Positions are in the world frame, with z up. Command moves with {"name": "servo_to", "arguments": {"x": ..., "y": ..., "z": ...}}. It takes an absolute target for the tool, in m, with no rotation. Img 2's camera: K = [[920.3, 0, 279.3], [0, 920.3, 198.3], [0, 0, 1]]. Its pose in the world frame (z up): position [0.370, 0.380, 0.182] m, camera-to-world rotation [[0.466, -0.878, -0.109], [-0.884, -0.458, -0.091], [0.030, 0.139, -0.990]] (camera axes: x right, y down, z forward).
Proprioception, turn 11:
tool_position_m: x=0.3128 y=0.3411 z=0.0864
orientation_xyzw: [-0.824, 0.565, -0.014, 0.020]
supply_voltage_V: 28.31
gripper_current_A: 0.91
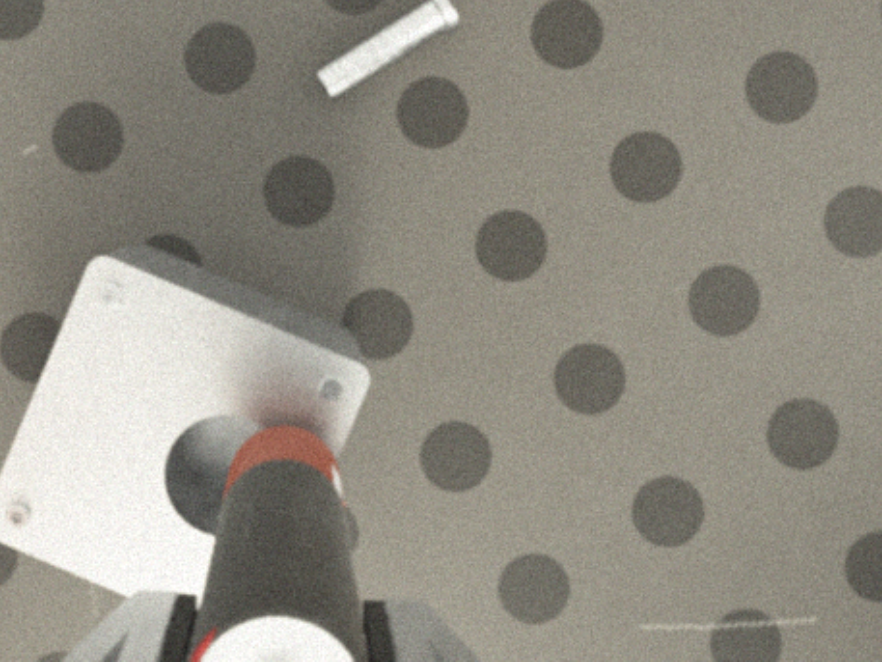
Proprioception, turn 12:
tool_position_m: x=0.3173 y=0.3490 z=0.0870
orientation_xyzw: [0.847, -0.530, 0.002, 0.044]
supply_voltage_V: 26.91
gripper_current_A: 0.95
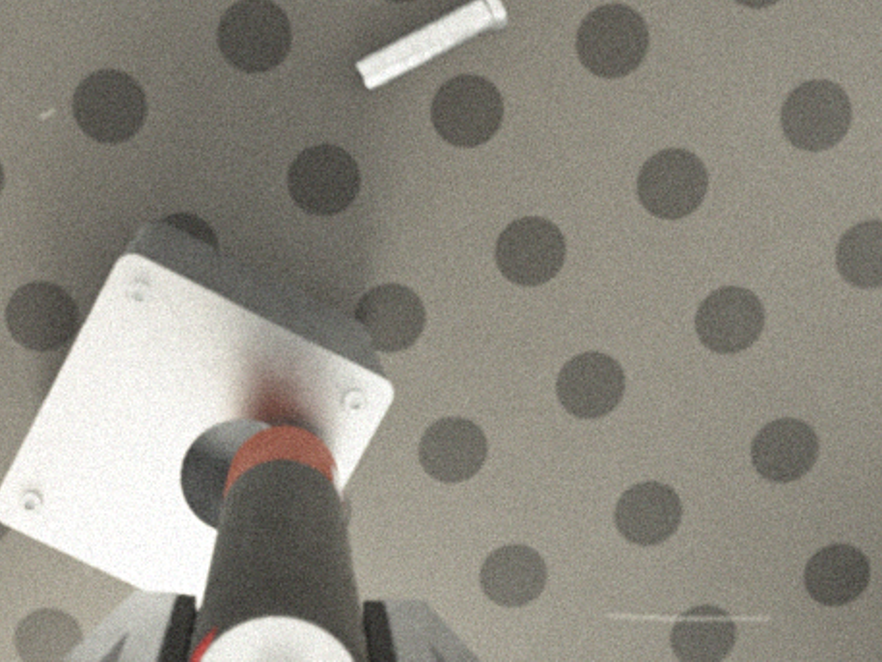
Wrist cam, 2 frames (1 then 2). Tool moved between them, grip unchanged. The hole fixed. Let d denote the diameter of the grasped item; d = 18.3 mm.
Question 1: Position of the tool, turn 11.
x=0.3128 y=0.3411 z=0.0864
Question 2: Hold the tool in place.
{"name": "servo_to", "arguments": {"x": 0.3173, "y": 0.3490, "z": 0.0870}}
